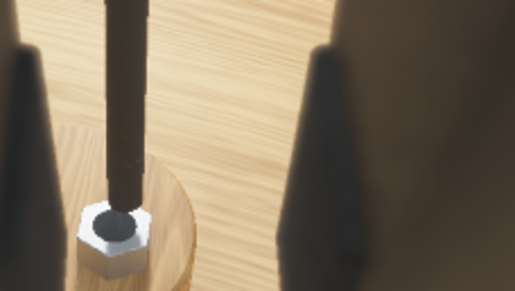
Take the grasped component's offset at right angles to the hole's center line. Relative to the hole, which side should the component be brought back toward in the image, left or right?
Left
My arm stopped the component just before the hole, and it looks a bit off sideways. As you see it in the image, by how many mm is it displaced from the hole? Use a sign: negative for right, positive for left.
-2.7 mm
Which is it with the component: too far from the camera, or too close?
Too far from the camera, 4.2 mm.
